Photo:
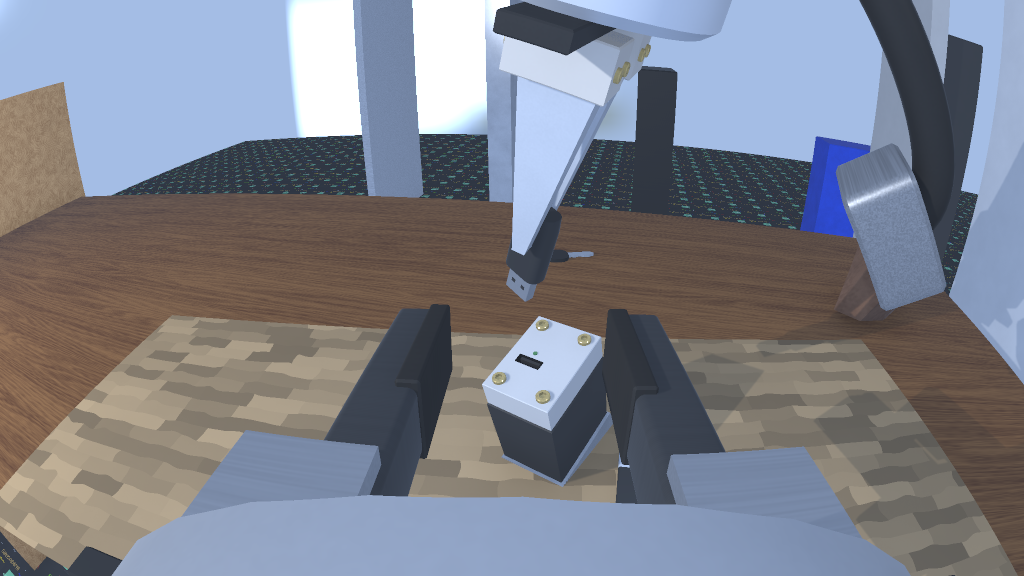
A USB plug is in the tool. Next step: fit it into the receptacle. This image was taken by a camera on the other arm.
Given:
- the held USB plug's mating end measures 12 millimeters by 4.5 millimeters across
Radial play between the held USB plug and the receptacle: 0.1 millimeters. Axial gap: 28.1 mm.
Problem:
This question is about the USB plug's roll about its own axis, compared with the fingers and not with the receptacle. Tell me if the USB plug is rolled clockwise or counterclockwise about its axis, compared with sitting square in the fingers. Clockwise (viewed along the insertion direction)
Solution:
Clockwise
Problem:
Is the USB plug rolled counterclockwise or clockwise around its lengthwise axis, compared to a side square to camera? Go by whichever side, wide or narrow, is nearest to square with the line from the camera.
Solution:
Clockwise
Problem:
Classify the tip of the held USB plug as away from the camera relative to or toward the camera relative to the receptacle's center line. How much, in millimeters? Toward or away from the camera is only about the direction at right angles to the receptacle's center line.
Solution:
Away, 14 mm
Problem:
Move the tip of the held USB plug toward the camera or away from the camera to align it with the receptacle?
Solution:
Toward
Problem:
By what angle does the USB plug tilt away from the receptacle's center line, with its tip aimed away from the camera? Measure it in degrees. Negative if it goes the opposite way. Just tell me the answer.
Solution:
7
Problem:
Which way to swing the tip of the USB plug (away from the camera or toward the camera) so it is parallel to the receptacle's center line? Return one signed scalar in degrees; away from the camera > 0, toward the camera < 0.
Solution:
-7
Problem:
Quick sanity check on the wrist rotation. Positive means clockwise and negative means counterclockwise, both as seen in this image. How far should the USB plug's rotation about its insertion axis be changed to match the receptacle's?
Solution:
-13°
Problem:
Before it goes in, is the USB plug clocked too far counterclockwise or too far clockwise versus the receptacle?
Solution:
clockwise
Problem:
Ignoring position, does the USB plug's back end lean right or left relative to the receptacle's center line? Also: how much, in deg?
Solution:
Right, 19 degrees
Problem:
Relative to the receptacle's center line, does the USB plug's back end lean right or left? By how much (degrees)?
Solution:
Right, 19 degrees
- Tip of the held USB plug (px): (519, 291)
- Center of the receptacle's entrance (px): (529, 361)
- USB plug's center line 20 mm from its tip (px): (529, 255)
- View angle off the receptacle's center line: 42 degrees
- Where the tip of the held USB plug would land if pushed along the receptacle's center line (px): (528, 338)
